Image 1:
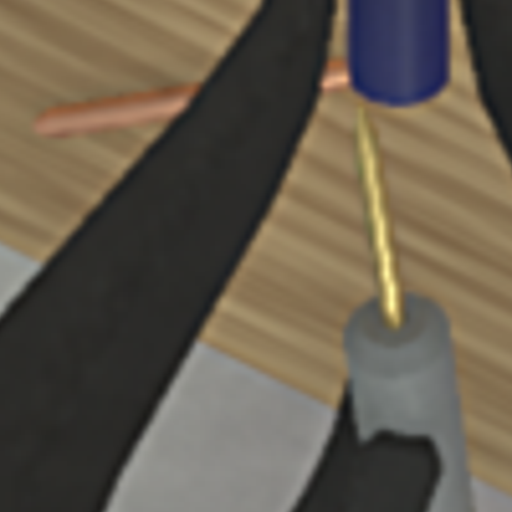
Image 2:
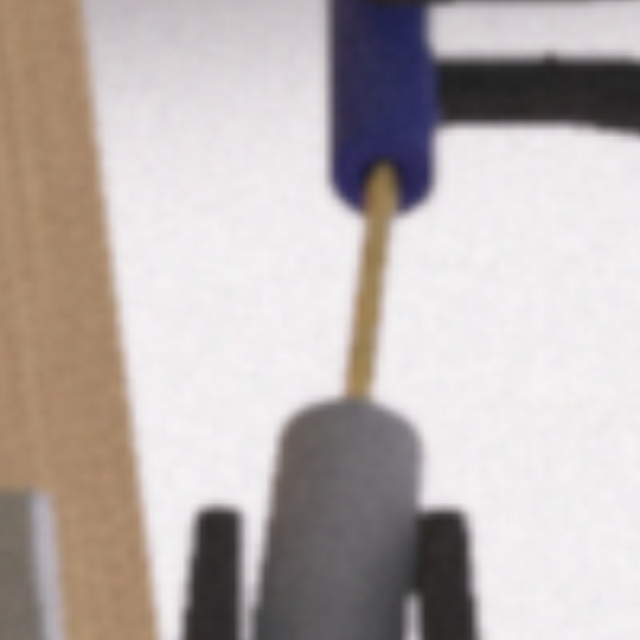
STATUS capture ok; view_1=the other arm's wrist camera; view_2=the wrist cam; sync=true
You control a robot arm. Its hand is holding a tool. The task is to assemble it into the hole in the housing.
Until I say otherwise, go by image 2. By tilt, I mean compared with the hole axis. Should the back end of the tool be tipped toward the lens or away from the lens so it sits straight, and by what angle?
Toward the lens, 5°
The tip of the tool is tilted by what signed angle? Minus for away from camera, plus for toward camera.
+5°
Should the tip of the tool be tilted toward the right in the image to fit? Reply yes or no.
no
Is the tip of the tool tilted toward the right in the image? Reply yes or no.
yes
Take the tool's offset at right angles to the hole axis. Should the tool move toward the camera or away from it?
away
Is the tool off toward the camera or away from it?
toward
